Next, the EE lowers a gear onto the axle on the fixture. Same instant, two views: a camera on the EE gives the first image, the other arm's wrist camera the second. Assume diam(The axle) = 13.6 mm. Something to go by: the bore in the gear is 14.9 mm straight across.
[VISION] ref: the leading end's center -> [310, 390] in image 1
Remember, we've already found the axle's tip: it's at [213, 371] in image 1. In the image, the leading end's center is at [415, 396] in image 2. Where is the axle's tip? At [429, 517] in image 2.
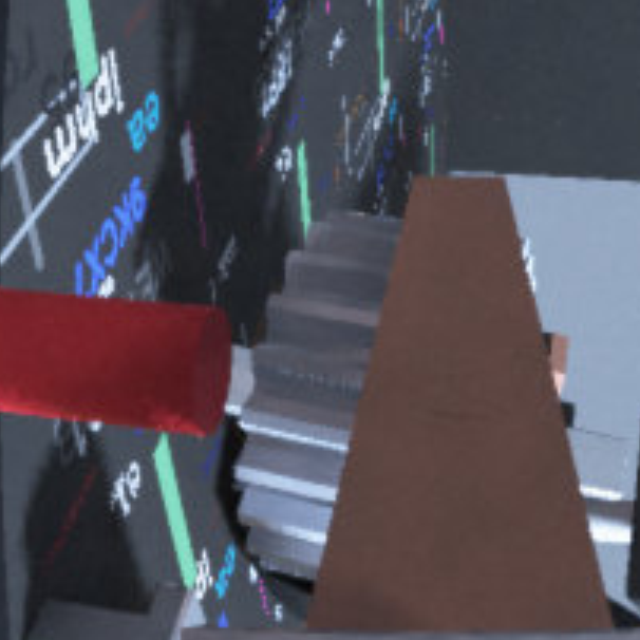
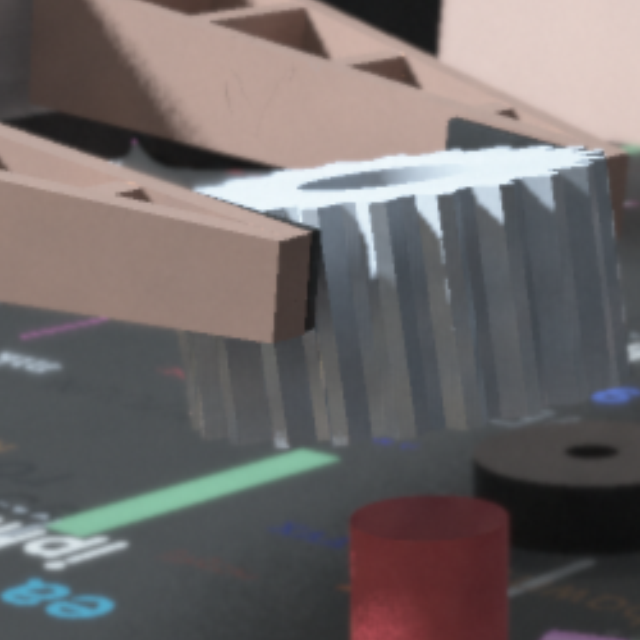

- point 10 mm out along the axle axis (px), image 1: [305, 380]
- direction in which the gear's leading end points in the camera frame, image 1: [-0.97, -0.15, 0.21]
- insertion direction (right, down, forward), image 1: [-0.99, -0.06, 0.11]
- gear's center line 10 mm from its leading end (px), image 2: [400, 283]
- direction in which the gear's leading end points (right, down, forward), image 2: [0.09, 0.98, 0.19]
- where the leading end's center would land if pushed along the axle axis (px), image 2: [416, 514]
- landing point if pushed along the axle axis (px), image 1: [209, 380]
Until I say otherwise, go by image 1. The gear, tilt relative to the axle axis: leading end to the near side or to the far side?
far side
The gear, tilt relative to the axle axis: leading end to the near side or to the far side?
far side
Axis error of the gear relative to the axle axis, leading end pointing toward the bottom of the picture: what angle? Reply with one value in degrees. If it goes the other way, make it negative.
-6
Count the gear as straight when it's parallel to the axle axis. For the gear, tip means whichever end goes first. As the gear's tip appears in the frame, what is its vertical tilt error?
Tip tilted up
